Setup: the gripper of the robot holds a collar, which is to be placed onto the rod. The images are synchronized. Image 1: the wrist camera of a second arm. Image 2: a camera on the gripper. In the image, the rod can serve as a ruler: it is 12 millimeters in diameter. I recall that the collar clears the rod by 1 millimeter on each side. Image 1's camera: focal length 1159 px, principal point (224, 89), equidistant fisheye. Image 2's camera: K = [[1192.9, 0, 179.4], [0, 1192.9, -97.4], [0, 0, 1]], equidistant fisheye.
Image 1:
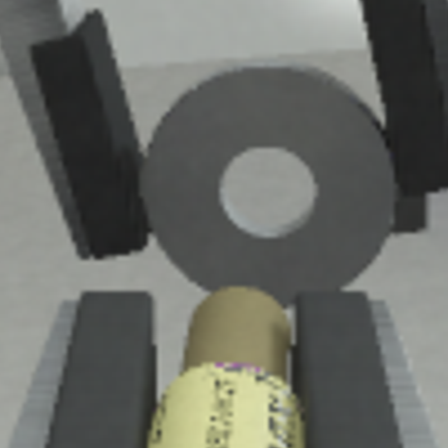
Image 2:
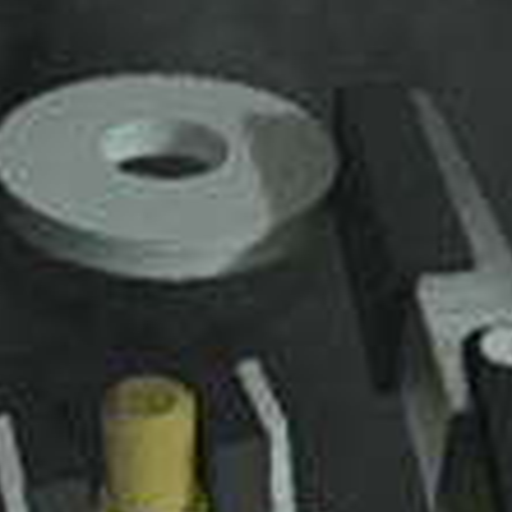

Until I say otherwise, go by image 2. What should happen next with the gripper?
Tilt the collar's rear end 2.5 deg left and 4.5 deg towards the camera, pivoting on its leading end. Shift the collar 2.6 mm left and 1.3 mm away from the camera. Then guide it straight on.
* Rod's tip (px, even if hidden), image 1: (240, 323)
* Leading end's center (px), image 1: (268, 192)
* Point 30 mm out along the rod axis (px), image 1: (251, 217)
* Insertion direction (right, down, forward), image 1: [-0.06, 0.32, -0.95]
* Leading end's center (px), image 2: (163, 183)
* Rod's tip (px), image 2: (147, 396)
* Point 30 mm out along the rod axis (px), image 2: (141, 211)
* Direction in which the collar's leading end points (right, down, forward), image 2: [-0.03, 0.96, 0.29]
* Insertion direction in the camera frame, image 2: [0.01, 0.93, 0.36]
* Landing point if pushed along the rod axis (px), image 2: (167, 403)
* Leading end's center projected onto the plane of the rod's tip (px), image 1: (259, 310)

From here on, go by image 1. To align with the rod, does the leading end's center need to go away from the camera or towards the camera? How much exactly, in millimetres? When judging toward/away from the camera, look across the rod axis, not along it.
2.0 mm away

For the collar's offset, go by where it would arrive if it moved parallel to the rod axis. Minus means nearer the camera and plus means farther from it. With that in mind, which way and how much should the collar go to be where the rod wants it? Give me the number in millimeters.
+2.0 mm
